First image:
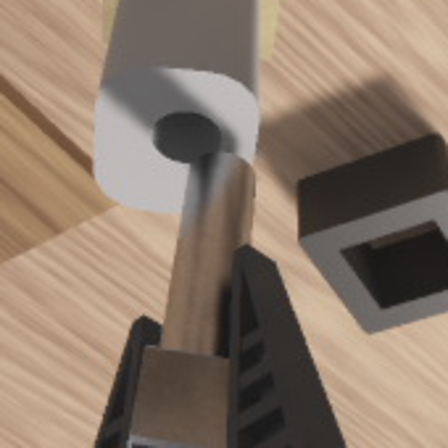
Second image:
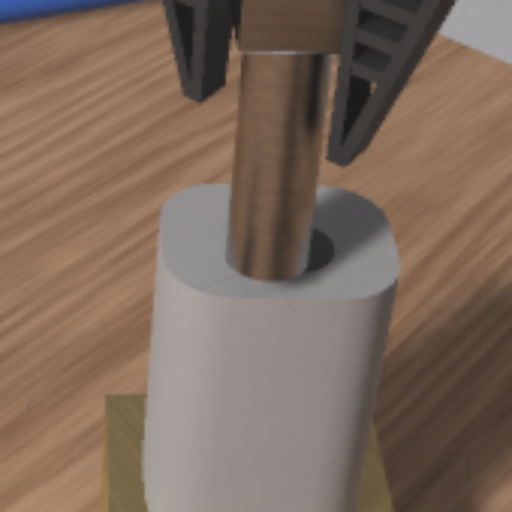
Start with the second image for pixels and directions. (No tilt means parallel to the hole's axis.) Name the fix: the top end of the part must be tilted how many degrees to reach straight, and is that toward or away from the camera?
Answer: 3.2 degrees toward the camera

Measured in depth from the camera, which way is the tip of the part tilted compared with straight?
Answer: Toward the camera

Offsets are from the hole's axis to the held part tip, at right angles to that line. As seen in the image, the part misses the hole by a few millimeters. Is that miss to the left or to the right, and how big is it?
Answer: To the left, 3.2 mm

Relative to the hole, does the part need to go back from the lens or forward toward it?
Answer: Back from the lens, 6.6 mm.

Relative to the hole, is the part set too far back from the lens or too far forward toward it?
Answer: Too far forward toward the lens, 6.6 mm.
